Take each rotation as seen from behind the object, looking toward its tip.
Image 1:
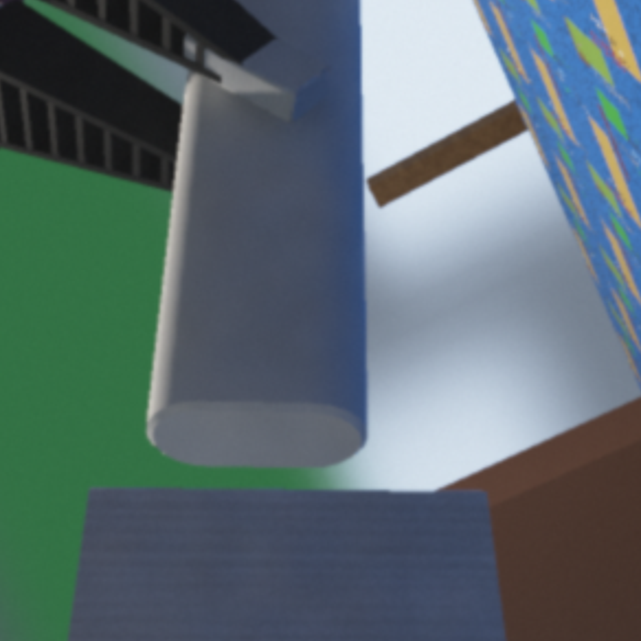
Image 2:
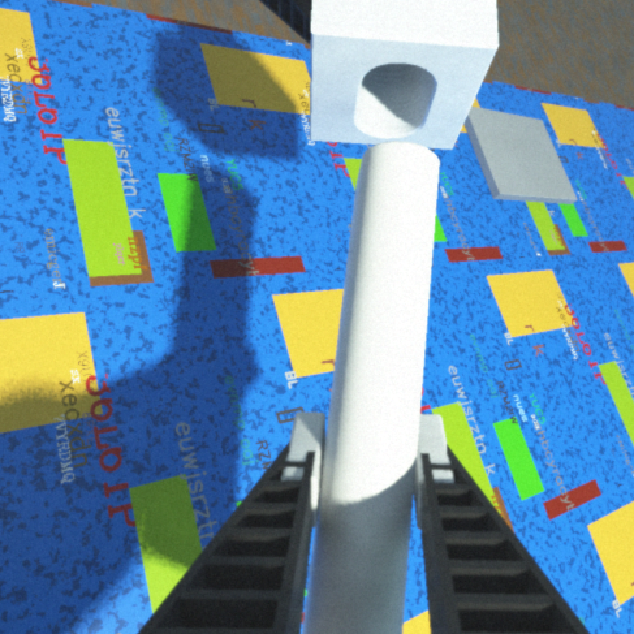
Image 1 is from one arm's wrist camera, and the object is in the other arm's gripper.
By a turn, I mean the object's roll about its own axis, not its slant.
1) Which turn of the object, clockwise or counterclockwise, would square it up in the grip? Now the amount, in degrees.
Counterclockwise, 6°

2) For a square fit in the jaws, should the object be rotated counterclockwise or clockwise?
Counterclockwise
